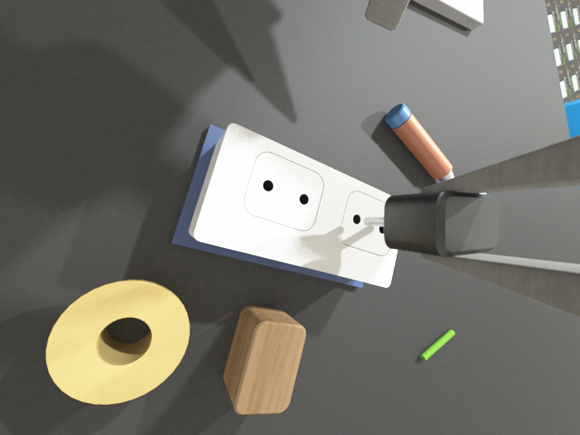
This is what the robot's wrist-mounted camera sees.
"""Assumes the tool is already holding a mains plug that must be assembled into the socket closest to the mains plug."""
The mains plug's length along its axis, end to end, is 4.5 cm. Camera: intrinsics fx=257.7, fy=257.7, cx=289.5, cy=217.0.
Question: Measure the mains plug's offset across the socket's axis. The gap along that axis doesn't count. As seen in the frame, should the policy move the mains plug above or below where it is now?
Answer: Below
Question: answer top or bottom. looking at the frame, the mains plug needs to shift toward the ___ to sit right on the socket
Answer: bottom
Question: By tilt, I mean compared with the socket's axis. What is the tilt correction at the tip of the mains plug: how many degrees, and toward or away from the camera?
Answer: 2° away from the camera
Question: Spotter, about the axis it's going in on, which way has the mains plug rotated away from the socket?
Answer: Counterclockwise
